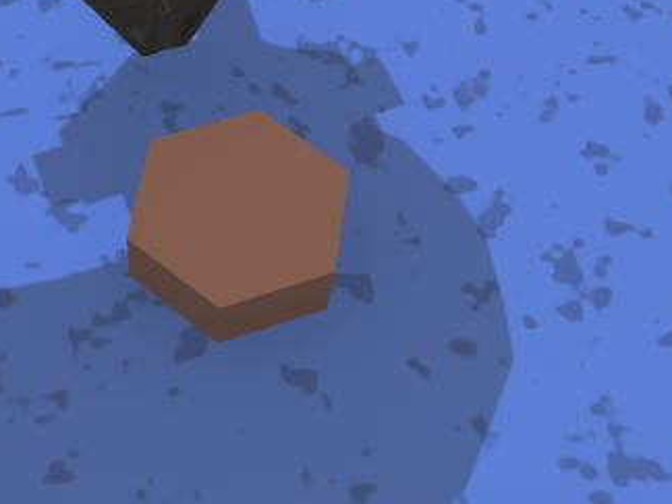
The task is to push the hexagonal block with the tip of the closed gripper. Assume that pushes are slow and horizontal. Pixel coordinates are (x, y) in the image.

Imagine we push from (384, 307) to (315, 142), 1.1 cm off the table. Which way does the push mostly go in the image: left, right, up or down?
up

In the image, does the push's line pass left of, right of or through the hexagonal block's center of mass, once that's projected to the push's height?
Right of it

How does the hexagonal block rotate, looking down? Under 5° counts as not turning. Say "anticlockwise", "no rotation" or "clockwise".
anticlockwise
